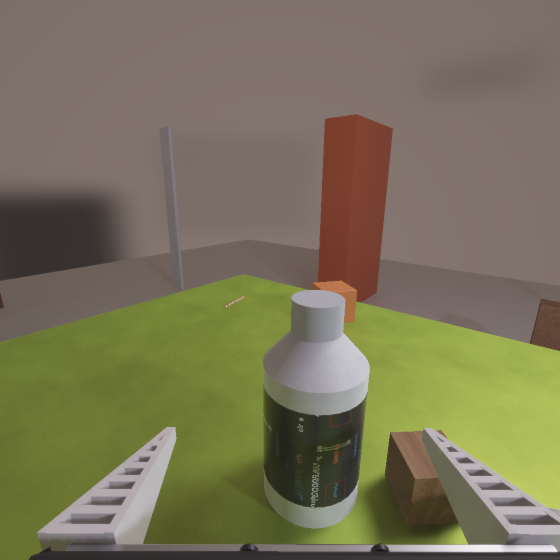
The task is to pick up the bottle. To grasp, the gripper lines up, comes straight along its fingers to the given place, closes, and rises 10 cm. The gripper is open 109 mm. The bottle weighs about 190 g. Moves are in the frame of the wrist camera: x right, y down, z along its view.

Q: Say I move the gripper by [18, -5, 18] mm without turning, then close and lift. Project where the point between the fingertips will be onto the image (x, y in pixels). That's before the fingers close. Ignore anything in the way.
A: [333, 404]

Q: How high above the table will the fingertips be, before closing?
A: 74 mm

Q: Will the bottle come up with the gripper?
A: No

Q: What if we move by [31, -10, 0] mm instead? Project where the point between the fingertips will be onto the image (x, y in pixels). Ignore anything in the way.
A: [369, 411]

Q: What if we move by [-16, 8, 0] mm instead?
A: [263, 451]

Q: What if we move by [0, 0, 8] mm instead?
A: [298, 425]

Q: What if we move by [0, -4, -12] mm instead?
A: [301, 437]

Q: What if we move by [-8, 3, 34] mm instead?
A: [281, 409]

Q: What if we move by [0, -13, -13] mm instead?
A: [301, 415]

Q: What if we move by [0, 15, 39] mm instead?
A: [295, 426]

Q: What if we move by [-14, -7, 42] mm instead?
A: [271, 385]
